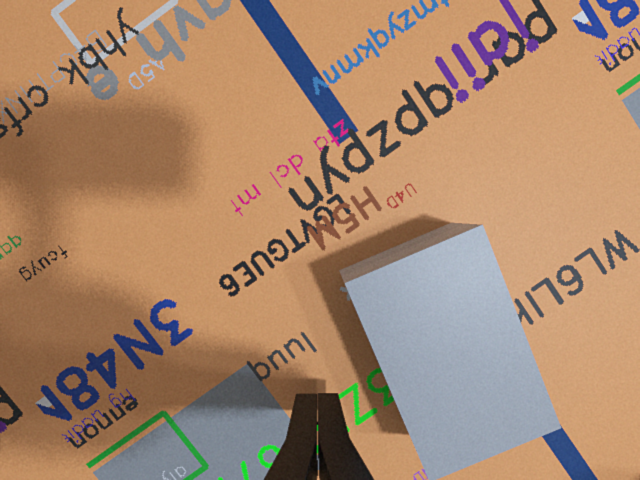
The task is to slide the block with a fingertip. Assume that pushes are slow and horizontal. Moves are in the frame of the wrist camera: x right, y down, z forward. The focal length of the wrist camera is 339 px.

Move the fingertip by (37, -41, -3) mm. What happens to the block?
It slides, and turns clockwise by about 30° (seen from above).
